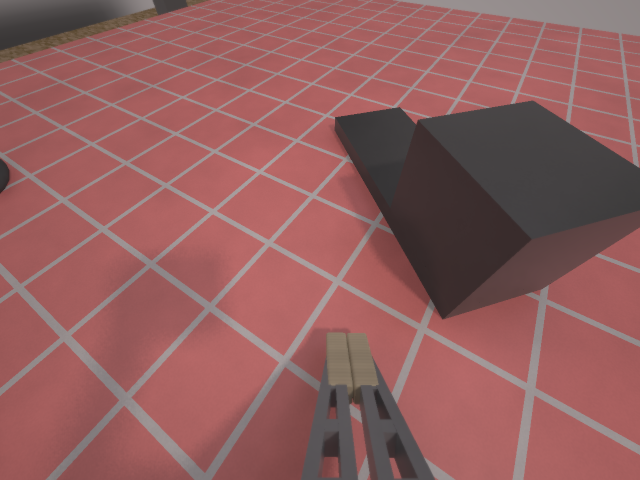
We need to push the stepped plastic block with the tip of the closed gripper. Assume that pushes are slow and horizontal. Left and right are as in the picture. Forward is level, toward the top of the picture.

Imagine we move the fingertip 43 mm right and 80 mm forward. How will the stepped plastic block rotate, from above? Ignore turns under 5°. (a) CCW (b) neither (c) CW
c
